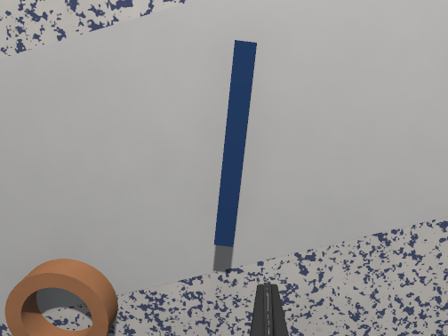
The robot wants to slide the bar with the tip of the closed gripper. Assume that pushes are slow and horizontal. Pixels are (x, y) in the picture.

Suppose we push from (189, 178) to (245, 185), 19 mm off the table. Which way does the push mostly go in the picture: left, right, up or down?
right

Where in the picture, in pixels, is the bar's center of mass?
(234, 146)

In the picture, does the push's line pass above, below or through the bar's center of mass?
Below it

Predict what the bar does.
It slides, and turns counterclockwise by about 15° (seen from above).
